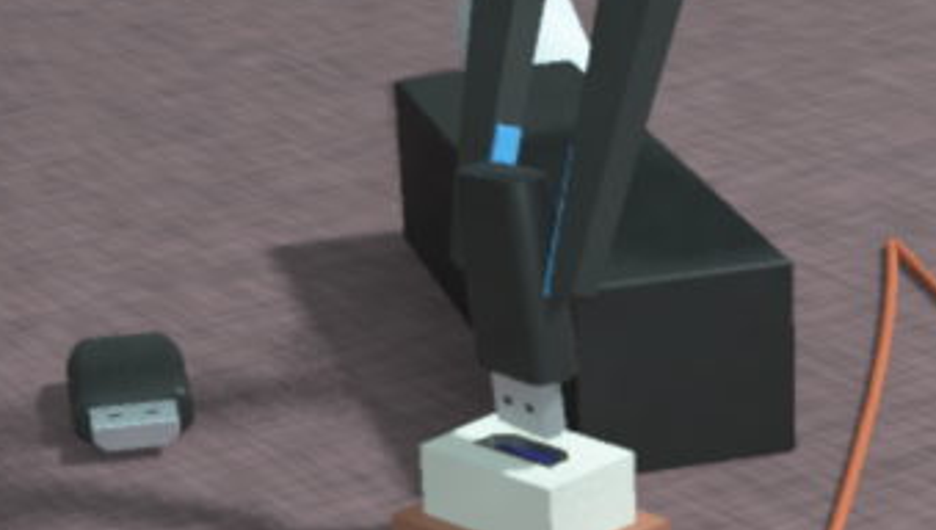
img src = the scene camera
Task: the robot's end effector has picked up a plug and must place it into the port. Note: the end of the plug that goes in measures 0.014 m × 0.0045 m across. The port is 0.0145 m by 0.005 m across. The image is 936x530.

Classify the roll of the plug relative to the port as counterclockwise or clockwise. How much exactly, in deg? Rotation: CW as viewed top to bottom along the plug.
14 degrees clockwise
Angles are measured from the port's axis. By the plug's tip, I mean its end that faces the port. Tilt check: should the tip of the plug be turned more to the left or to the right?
left
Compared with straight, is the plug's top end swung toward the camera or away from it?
The top end is swung away from the camera.
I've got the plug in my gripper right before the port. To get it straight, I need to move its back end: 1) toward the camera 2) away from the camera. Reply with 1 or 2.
1
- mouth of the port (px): [525, 448]
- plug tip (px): [535, 427]
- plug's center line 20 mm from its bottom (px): [518, 298]
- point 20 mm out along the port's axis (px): [519, 322]
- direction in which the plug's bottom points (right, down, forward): [0.14, 0.94, 0.32]
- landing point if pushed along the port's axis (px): [536, 450]
